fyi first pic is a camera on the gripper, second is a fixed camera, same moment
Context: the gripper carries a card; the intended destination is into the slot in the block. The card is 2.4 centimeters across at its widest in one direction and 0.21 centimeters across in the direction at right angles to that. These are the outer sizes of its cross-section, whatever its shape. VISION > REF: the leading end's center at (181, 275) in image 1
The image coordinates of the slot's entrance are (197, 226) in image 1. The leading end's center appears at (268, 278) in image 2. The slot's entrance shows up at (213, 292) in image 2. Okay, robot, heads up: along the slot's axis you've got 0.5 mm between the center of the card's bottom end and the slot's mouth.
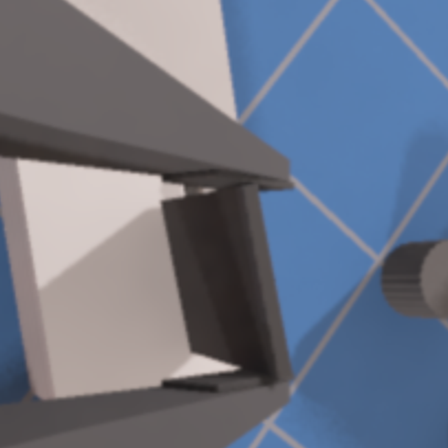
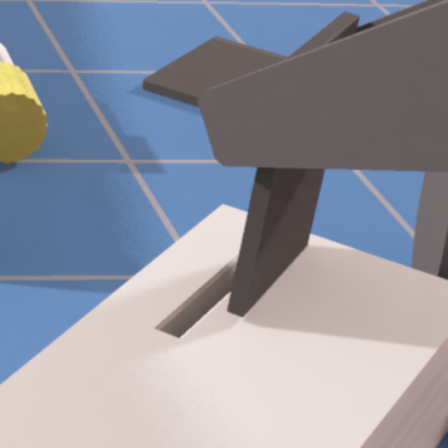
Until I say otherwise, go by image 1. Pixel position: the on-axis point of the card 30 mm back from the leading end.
(261, 282)

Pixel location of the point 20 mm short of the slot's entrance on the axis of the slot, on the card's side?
(251, 218)

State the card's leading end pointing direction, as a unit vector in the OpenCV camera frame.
[-0.41, -0.03, 0.91]

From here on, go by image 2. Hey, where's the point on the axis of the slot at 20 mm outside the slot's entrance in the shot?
(238, 144)

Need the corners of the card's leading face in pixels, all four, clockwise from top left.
(291, 241), (307, 247), (243, 318), (226, 312)

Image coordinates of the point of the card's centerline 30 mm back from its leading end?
(318, 53)

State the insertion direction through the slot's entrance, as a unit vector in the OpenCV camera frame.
[-0.06, 0.91, 0.40]

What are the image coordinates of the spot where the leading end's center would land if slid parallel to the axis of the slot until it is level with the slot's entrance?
(268, 281)

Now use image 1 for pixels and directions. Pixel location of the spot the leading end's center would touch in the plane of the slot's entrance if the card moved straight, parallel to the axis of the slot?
(179, 275)

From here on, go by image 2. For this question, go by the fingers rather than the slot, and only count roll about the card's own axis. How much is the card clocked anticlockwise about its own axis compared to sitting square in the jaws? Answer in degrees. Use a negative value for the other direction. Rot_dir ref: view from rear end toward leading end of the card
+12.4

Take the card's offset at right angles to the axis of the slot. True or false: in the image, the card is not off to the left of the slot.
True

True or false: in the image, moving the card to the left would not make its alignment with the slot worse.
True

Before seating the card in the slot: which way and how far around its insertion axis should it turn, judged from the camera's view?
clockwise 3.5°

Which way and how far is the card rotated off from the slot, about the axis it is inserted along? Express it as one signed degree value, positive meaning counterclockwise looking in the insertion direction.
+3.5°

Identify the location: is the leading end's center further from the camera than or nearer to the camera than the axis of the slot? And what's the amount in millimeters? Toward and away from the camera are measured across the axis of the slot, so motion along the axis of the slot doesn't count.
further, 5.4 mm

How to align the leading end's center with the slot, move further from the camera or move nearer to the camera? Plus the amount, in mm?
nearer, 5.4 mm

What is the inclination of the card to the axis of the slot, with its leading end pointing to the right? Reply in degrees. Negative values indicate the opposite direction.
-1.6

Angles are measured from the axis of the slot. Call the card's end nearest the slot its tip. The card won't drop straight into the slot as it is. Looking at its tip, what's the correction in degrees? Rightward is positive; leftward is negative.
+1.6°
